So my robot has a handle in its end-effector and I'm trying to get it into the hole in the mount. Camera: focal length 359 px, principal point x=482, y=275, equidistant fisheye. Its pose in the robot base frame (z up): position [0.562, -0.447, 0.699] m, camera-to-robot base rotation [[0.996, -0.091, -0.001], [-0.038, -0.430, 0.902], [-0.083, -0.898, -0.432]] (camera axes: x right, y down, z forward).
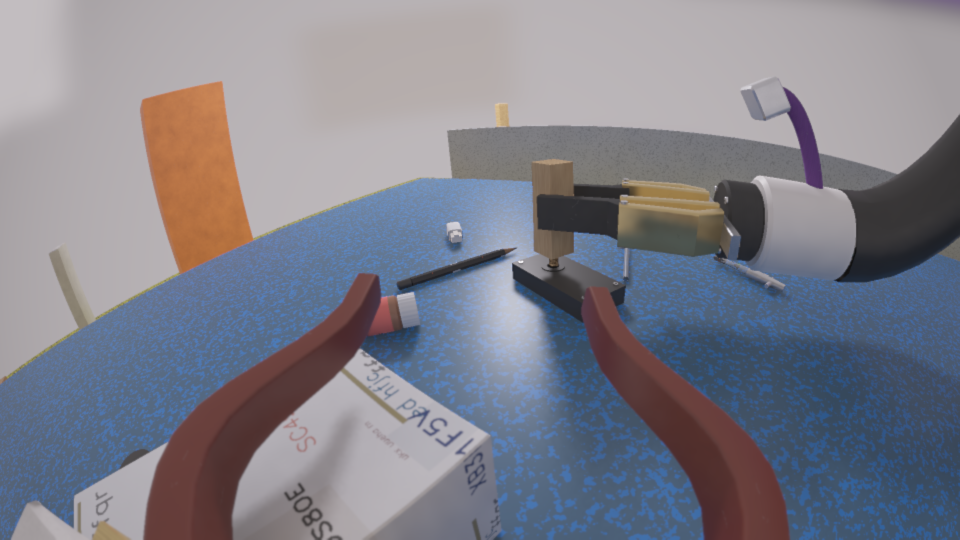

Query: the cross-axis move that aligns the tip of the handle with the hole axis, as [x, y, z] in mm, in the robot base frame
[0.2, 3.3, 0.0]

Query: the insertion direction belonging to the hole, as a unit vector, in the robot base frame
[0.00, 0.00, -1.00]

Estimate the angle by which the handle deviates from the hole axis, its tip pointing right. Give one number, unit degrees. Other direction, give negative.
0

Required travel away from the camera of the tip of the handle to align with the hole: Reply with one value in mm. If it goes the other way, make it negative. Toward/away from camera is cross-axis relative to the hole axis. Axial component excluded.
3.2

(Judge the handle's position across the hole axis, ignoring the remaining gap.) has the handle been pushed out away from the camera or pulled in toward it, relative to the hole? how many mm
pulled in toward the camera, 3.2 mm

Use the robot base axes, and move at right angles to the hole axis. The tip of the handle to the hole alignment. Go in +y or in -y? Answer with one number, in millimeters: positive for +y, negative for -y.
3.3

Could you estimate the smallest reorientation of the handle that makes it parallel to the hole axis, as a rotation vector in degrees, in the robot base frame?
[0, 0, 0]
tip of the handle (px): x=553, y=264
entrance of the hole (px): x=553, y=265
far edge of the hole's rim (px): x=553, y=263
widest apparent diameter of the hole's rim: 11 px
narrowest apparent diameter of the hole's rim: 5 px
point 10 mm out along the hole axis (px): x=553, y=254
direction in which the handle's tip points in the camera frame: [0.08, 0.90, 0.43]
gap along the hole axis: 2.5 mm
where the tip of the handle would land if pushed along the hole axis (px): x=553, y=267
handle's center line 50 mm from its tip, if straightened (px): x=553, y=203
